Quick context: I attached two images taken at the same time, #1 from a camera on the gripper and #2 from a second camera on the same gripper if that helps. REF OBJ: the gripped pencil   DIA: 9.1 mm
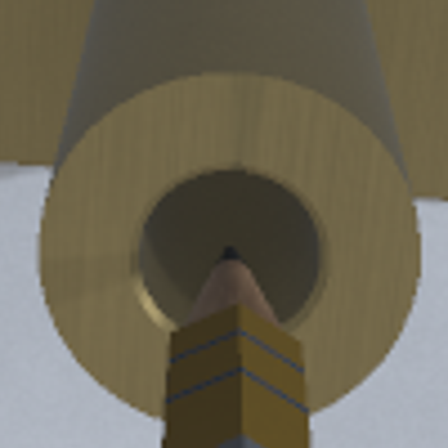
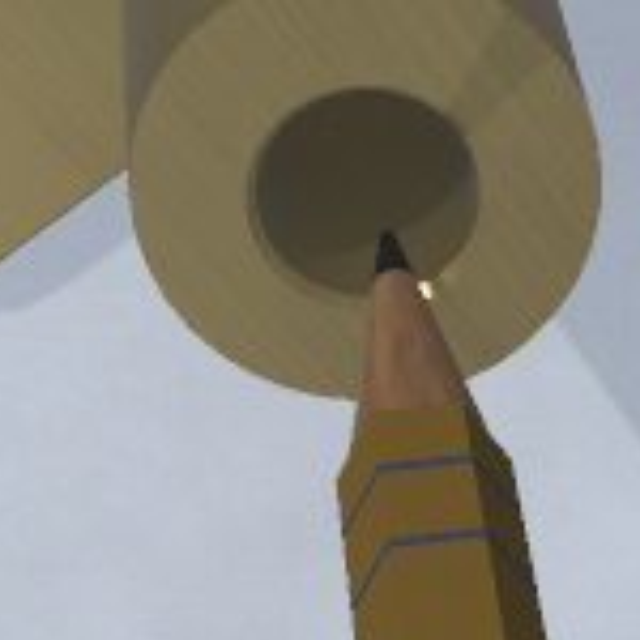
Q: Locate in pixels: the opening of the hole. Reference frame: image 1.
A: [229, 260]
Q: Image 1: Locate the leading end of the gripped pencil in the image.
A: [230, 252]
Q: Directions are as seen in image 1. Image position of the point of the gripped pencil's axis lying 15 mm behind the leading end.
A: [231, 339]
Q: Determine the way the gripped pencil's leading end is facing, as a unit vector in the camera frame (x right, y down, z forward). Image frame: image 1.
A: [-0.01, -0.45, 0.89]
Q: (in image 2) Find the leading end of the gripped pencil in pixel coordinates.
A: [387, 237]
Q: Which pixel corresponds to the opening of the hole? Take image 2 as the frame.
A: [370, 204]
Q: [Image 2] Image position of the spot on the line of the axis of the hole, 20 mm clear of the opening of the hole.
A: [407, 431]
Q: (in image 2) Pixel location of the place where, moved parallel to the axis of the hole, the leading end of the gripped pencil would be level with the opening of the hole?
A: [384, 219]
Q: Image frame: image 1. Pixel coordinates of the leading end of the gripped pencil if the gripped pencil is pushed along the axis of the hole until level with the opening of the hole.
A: [230, 243]
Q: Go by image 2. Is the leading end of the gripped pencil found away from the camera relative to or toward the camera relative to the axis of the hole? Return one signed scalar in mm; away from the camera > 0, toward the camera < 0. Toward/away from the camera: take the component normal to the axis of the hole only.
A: 1.1
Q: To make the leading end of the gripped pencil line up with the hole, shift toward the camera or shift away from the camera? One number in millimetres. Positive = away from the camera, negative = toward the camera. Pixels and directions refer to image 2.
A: -1.1
